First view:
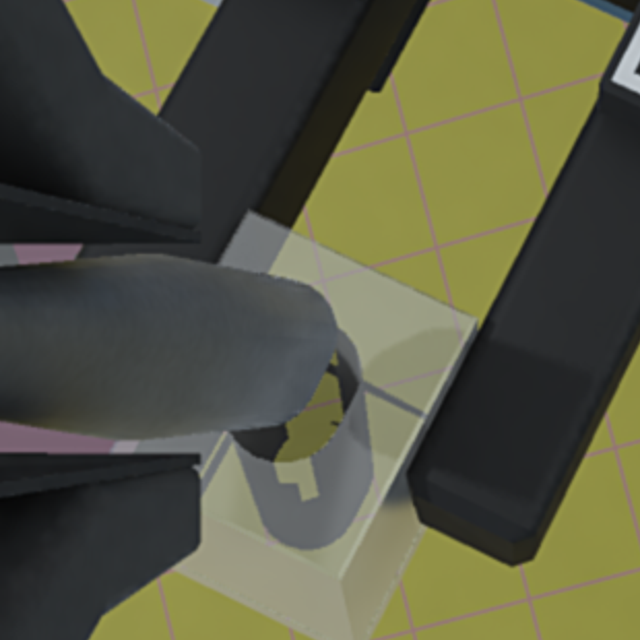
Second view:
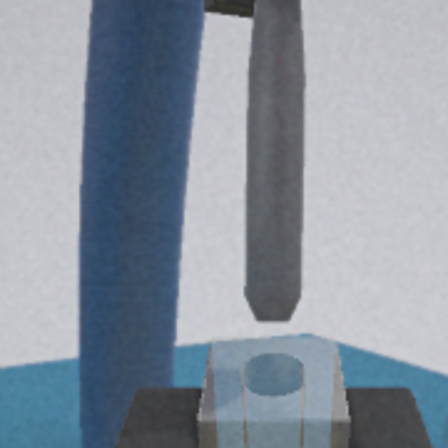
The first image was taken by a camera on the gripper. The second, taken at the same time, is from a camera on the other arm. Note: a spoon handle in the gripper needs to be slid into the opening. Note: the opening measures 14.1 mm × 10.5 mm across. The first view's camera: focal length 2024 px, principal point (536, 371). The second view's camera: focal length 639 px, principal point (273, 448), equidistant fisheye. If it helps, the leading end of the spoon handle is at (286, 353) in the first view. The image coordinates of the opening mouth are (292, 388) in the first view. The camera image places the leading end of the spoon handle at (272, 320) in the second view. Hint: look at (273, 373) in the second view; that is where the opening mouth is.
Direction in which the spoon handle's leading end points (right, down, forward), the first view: [0.12, 0.00, 0.99]
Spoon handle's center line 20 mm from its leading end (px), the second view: (274, 196)
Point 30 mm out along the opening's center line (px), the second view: (273, 201)
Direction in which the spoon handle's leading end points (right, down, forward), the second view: [-0.02, 0.95, 0.31]
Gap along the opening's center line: 10.2 mm
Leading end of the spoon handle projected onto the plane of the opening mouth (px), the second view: (272, 373)
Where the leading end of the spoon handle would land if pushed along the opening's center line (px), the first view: (294, 388)
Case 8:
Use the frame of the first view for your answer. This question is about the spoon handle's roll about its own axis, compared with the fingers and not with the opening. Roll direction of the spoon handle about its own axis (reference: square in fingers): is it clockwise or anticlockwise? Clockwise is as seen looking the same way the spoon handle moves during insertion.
Clockwise
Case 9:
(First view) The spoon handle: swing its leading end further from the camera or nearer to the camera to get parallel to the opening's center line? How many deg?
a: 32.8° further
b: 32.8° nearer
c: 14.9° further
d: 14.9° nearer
d
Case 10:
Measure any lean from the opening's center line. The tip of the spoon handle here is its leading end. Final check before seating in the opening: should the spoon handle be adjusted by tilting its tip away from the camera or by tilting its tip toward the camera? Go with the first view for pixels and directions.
It should be adjusted by tilting its tip 14.9° toward the camera.
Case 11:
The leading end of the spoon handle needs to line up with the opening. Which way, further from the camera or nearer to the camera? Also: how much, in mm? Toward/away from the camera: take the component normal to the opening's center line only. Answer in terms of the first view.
0.0 mm
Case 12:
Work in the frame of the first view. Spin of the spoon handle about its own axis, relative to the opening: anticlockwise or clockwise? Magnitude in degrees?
1.4° clockwise
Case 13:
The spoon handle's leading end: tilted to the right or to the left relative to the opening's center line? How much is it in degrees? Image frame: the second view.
0.9° left
